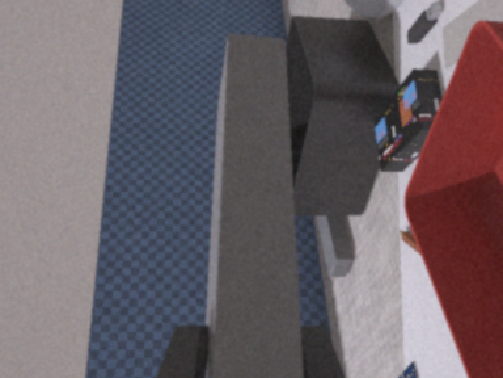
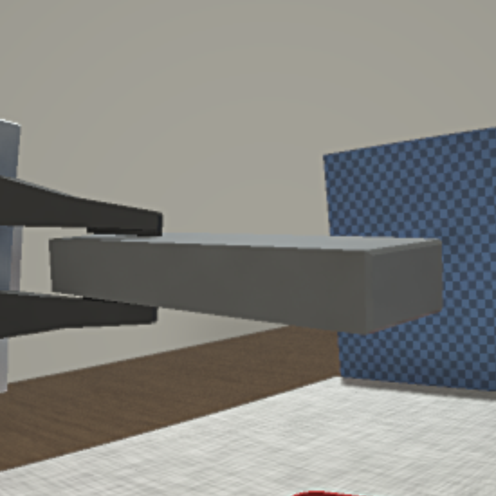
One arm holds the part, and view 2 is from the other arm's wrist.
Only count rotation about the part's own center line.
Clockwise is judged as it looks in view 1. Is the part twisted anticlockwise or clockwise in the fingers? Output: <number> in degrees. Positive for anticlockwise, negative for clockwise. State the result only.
-7.8
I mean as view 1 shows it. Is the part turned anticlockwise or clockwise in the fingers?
clockwise
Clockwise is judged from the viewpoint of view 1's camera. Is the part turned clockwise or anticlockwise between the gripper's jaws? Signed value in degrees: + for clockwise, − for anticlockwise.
7.8
